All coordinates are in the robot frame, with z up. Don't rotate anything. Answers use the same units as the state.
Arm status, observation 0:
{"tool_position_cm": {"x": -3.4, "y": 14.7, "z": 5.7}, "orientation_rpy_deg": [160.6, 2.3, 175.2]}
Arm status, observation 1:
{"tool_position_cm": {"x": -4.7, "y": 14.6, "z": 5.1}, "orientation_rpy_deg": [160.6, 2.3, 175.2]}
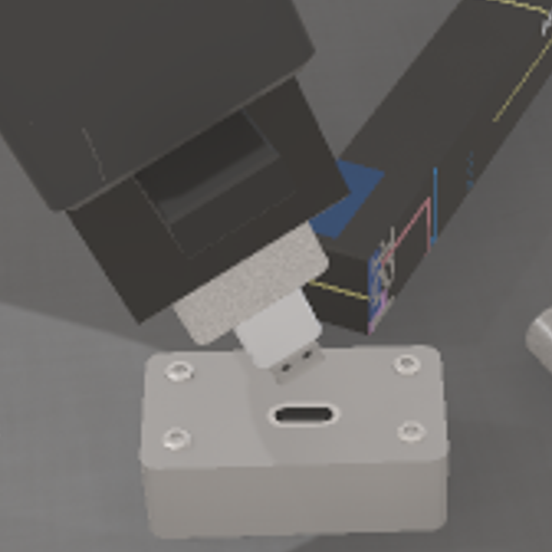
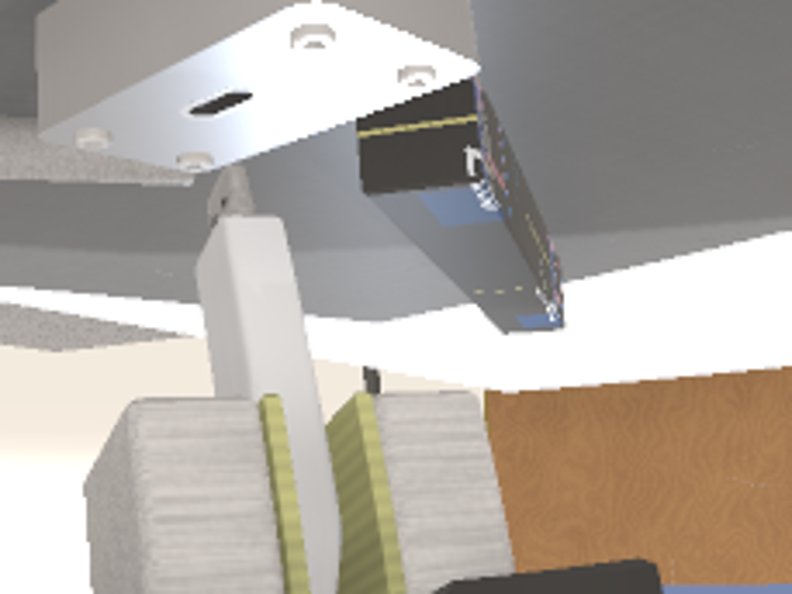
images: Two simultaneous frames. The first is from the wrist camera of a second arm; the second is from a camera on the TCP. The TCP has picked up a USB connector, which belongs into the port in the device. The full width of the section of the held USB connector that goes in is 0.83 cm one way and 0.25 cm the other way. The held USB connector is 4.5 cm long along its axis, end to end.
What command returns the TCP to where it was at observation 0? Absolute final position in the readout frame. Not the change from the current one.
{"x": -3.4, "y": 14.7, "z": 5.7}
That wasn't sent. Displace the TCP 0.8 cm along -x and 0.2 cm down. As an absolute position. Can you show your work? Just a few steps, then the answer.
Now at {"x": -4.7, "y": 14.6, "z": 5.1}
Move by {"x": -0.8, "y": 0.0, "z": -0.2}
x: -4.7 - 0.8 = -5.5
y: 14.6 + 0.0 = 14.6
z: 5.1 - 0.2 = 4.9
Answer: {"x": -5.5, "y": 14.6, "z": 4.9}
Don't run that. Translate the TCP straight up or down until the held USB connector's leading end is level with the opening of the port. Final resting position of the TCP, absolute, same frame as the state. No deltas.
{"x": -4.7, "y": 14.6, "z": 4.2}
